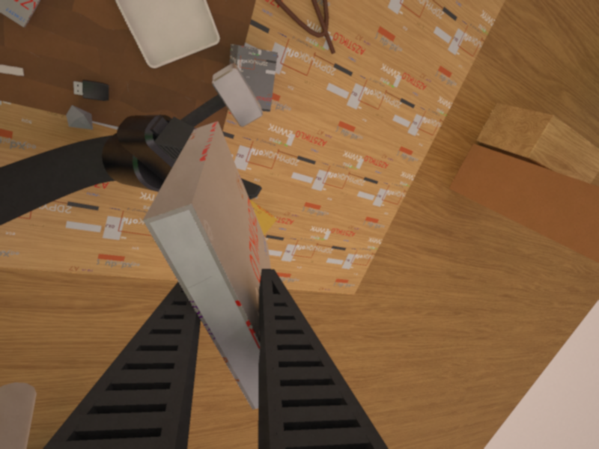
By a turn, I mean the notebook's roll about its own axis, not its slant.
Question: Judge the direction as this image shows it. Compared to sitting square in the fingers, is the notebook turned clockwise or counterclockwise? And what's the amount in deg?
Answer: Counterclockwise, 24 degrees

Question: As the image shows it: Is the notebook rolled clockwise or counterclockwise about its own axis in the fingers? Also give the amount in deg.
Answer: Counterclockwise, 24 degrees

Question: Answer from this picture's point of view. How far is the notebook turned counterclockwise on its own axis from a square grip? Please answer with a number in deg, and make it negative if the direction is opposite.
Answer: +24
